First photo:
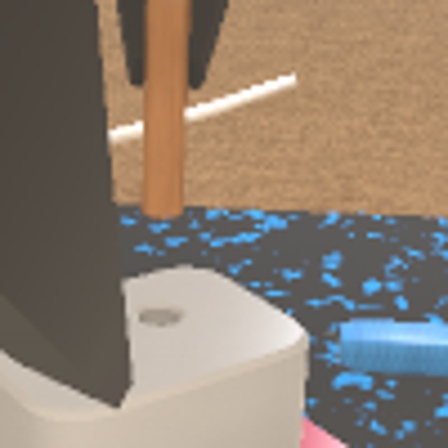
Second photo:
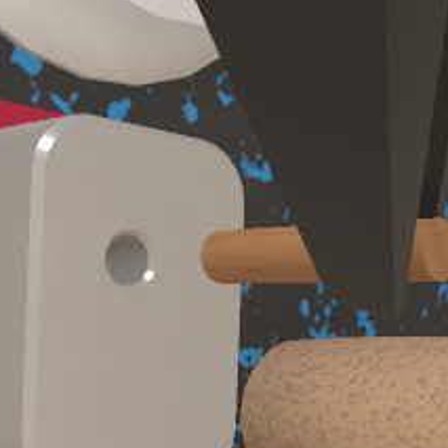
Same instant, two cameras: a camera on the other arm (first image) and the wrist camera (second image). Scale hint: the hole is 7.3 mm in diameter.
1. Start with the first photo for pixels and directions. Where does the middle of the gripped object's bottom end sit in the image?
(162, 210)

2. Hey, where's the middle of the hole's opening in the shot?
(159, 314)

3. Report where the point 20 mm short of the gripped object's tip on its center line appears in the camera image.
(165, 95)

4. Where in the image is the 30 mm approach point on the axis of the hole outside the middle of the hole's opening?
(163, 149)

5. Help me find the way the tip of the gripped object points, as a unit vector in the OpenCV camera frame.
[-0.05, 0.94, 0.34]

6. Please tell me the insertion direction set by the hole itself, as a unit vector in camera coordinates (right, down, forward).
[-0.05, 0.94, 0.34]

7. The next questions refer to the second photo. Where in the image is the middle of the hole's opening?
(131, 259)

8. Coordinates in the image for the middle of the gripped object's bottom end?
(221, 257)

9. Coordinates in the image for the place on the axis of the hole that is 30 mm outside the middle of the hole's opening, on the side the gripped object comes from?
(276, 254)

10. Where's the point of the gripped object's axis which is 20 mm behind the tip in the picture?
(332, 253)

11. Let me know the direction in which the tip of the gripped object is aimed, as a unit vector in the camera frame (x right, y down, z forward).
[-0.76, -0.04, 0.65]

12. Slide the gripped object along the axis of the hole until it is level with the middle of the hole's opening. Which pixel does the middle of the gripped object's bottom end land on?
(131, 260)

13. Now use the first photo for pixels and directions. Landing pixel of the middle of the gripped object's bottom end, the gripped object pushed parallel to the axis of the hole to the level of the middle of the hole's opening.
(160, 314)
